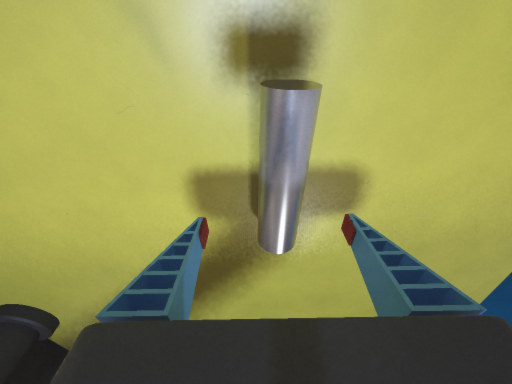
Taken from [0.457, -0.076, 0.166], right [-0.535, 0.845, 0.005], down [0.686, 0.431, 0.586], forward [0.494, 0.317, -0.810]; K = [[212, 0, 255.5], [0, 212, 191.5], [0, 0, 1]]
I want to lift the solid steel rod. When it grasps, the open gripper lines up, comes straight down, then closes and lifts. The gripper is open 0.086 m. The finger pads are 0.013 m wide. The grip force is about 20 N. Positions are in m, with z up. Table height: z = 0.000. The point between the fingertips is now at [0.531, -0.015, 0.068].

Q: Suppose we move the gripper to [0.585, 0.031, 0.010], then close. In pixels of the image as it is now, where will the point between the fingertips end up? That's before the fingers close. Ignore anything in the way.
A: [276, 232]

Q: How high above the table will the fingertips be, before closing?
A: 0.010 m

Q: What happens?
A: It swings in the fingers, since they grip too far from its center of mass.
